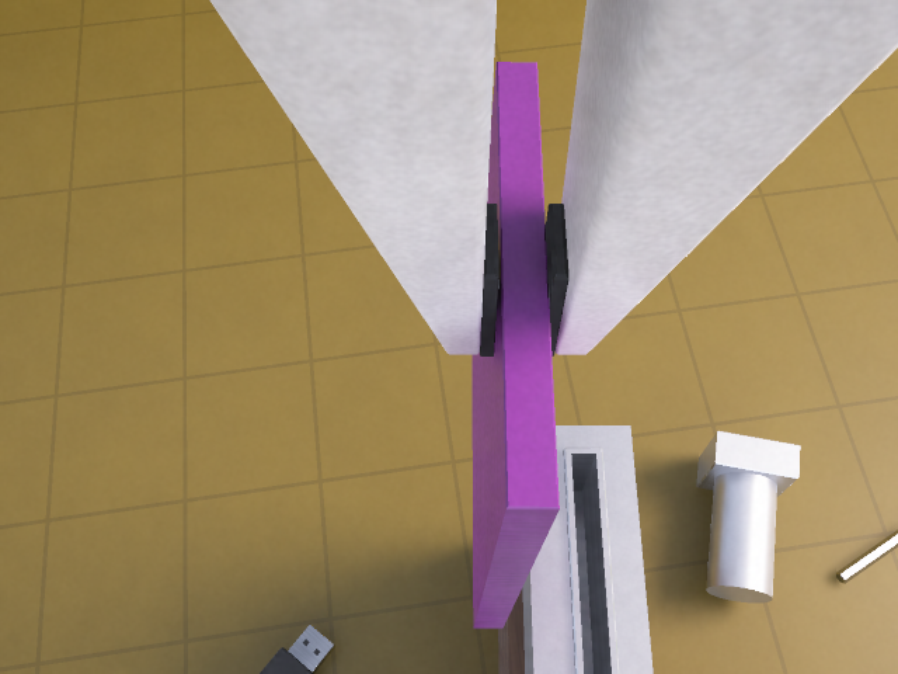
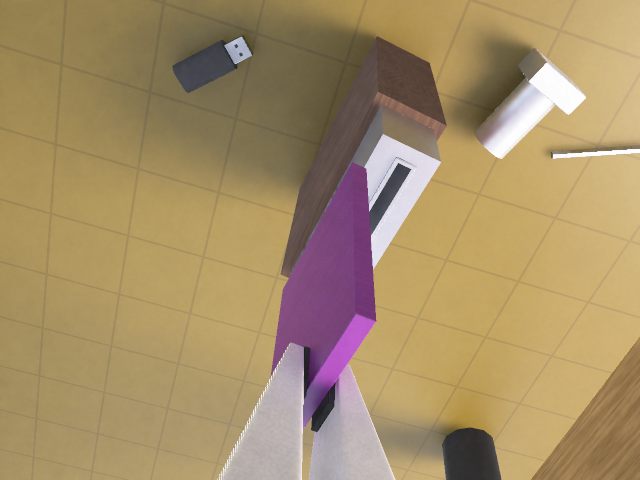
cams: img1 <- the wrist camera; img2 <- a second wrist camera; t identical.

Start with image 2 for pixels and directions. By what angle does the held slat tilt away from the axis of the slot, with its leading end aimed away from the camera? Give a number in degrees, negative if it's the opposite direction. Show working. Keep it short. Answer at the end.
If it were straight, the held slat would be seen about 31° from end-on
It's seen about 32° from end-on
Its rear end leans 32 - 31 = 1° away from the camera, so its leading end points toward the camera
So: -1
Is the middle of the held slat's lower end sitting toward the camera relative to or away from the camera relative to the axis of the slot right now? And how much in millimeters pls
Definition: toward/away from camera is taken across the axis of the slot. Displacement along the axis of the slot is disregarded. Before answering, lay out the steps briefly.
Image 2: leading end at (321, 232), slot at (371, 222)
Image 1: leading end at (486, 471), slot at (591, 574)
Let g be the gap along the axis, d the offset away from image 2's camera, and s the offset to the right in image 2
s ≈ -18.3 mm
In image 2 it looks 3.6 mm out along the axis: 0.5 g + 0.87 d + 0.06 s = 3.6
In image 1 it looks 5.8 mm out along the axis: 0.24 g - 0.54 d + 0.81 s = 5.8
Solving: g = 42.8 mm, d = -19.2 mm
So: 19.2 mm toward
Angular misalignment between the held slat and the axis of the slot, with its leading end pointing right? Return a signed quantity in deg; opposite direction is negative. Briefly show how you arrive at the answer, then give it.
Leading end at (321, 232)
50 mm back along its center line: (316, 328)
If it were straight, that would be at (309, 325)
The difference has a component of 7.2 px right
At about 3.61 px/mm, that's 7.2 / 3.61 = 2.0 mm
Its rear end leans asin(2.0 / 50) = 2° that way, so its leading end points left
So: -2
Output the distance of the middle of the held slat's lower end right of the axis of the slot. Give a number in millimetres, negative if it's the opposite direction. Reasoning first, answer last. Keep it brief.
Leading end at (321, 232), slot at (371, 222)
Gap along the axis ≈ 42.8 mm
Pushed straight in, it lands at (329, 178)
Its miss has a component of 44.4 px left
Scale that way ≈ 2.43 px/mm
Offset = 44.4 / 2.43 = 18.3 mm
So: -18.3
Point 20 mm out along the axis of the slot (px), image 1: (603, 554)
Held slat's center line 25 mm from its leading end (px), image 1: (494, 423)
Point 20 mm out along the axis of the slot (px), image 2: (370, 247)
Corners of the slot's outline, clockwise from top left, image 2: (398, 162), (411, 169), (346, 275), (334, 270)
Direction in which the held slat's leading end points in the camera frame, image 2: [0.02, -0.54, 0.84]
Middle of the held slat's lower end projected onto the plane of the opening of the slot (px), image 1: (484, 529)
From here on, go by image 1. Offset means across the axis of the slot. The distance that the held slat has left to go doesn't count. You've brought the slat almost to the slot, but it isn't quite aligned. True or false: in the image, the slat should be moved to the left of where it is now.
False
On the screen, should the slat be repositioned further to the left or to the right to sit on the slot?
It should be repositioned further to the right.
